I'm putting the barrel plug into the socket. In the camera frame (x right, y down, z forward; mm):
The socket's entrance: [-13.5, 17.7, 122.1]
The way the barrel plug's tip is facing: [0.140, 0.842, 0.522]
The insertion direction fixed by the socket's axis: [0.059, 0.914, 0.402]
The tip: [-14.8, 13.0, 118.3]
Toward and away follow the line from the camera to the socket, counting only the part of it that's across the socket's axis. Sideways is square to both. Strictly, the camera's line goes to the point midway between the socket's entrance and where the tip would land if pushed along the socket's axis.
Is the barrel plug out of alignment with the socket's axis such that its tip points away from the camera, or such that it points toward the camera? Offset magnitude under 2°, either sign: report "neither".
away
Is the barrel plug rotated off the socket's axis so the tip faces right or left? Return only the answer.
right
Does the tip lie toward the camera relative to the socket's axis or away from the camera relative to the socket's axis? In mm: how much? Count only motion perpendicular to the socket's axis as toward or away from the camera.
1 mm toward
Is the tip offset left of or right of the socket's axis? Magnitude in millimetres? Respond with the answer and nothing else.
1 mm left
